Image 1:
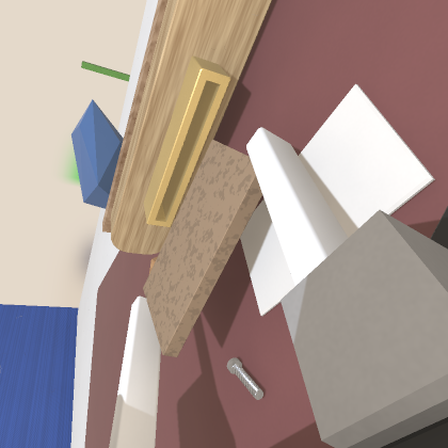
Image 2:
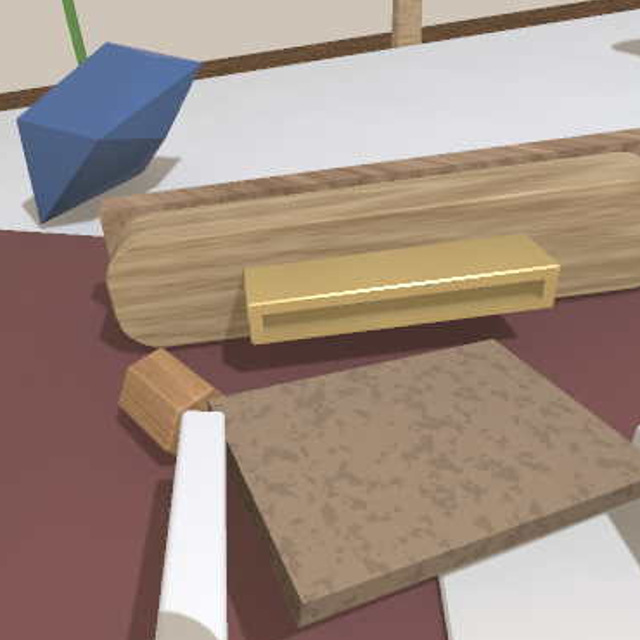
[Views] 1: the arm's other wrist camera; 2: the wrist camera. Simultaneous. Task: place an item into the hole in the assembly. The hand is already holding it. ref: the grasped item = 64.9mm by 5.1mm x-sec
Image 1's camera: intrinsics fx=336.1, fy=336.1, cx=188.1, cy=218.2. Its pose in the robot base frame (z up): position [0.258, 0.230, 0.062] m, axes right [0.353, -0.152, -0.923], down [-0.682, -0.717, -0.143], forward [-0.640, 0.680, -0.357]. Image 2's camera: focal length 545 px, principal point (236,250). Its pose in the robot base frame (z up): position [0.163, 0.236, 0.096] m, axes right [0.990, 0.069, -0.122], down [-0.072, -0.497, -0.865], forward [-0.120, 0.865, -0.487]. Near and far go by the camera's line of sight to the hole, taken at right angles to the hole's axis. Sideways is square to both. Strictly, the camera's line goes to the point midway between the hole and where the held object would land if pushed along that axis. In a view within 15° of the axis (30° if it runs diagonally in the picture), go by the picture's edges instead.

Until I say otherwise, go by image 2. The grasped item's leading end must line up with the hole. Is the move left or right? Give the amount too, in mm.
right, 13.7 mm

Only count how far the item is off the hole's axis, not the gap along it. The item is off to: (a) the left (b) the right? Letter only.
a

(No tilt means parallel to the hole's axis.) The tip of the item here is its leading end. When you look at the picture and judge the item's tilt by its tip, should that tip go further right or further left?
The tip should go further right.

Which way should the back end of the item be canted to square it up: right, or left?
It should be canted left.

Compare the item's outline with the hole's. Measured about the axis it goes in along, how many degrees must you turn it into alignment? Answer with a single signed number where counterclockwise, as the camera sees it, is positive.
+10 degrees
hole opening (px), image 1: (183,160)
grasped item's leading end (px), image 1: (181,219)
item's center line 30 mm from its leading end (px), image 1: (206,256)
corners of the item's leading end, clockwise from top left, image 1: (212,139), (223,144), (154,290), (142,287)
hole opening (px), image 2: (402,306)
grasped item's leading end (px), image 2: (362,376)
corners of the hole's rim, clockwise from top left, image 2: (261,315), (545,279), (541,298), (264,333)
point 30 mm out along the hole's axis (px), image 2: (453,400)
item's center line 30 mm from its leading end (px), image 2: (467,495)
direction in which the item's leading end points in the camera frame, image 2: [-0.35, -0.42, 0.84]
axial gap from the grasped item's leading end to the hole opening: 20.6 mm
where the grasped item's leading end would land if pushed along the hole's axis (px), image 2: (340,315)
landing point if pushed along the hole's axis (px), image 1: (172,189)

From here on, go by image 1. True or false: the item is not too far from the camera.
False
